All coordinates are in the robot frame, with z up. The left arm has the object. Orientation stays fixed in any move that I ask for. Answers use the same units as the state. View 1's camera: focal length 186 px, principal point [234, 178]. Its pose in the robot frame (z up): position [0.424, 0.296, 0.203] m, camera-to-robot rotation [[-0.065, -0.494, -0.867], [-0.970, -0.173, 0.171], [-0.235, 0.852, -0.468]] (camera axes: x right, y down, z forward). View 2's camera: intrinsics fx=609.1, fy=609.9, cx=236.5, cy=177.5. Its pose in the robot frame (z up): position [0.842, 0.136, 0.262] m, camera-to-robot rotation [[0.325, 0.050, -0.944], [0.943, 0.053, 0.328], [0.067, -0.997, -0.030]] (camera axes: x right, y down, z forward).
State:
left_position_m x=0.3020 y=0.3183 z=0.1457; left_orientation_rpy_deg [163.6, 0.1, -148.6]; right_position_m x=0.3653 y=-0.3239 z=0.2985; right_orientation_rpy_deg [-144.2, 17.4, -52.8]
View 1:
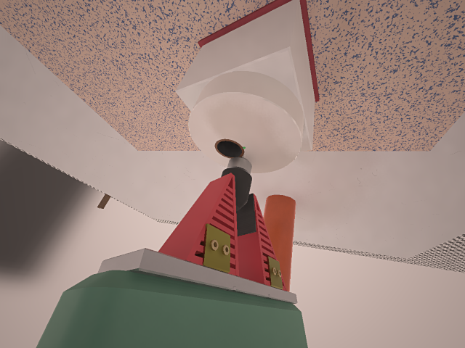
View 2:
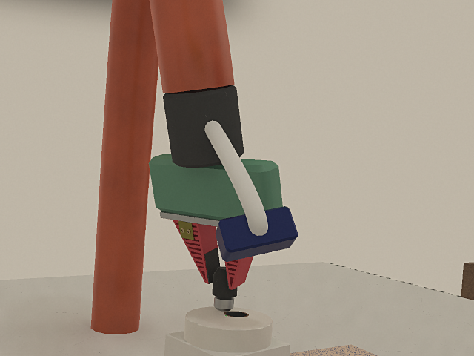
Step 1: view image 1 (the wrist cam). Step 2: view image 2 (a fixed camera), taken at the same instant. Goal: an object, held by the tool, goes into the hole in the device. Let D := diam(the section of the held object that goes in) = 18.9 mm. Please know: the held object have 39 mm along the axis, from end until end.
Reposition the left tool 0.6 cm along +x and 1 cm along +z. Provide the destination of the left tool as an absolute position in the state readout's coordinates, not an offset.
x=0.3080 y=0.3183 z=0.1557
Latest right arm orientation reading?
[-144.2, 17.4, -52.8]
